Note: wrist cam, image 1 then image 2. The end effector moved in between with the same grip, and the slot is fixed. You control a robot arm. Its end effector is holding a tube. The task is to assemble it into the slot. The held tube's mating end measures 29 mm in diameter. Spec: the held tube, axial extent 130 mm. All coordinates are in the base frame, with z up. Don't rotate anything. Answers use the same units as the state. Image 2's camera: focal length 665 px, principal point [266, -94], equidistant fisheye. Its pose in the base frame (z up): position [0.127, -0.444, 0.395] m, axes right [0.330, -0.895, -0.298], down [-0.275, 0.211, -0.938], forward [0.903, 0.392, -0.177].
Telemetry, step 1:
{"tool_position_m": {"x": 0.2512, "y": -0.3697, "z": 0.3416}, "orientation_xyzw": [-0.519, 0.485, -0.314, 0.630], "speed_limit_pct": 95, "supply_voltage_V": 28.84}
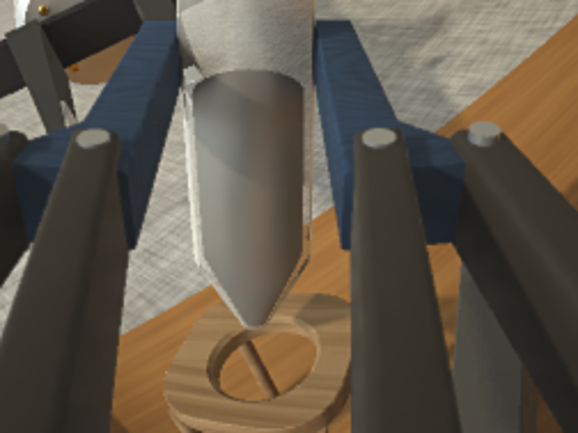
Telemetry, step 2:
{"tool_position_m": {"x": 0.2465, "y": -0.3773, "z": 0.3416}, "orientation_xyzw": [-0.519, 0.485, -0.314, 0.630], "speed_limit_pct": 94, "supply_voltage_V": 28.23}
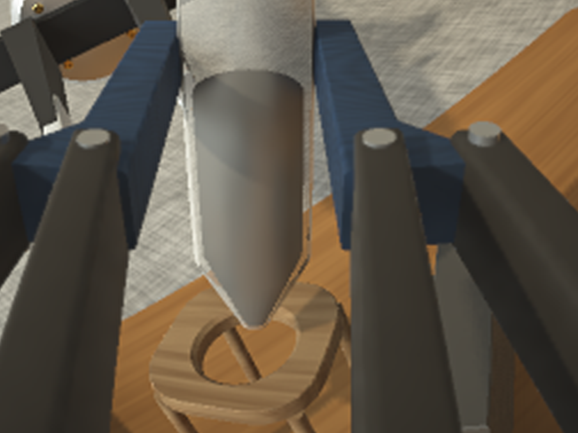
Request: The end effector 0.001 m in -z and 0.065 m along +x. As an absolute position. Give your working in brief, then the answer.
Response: Now at {"x": 0.2465, "y": -0.3773, "z": 0.3416}
Move by {"x": 0.0650, "y": 0.0000, "z": -0.0010}
x: 0.2465 + 0.0650 = 0.3115
y: -0.3773 + 0.0000 = -0.3773
z: 0.3416 - 0.0010 = 0.3406
So: {"x": 0.3115, "y": -0.3773, "z": 0.3406}
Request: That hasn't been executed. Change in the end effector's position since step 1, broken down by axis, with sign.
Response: {"x": -0.0047, "y": -0.0076, "z": 0.0000}
